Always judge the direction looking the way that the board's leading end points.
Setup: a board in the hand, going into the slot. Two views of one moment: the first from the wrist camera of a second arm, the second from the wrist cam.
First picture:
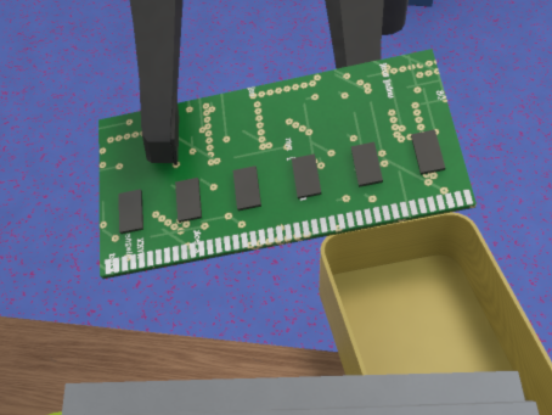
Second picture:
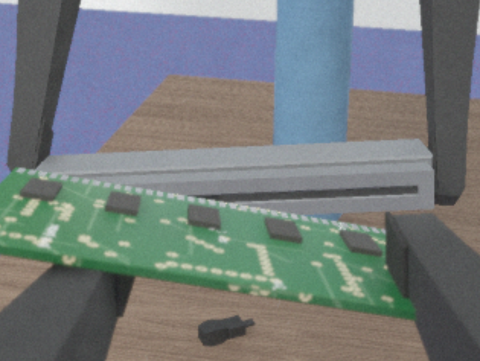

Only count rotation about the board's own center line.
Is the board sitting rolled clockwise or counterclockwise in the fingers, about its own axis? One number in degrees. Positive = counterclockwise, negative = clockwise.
-13
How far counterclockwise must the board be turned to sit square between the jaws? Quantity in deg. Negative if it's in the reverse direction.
13
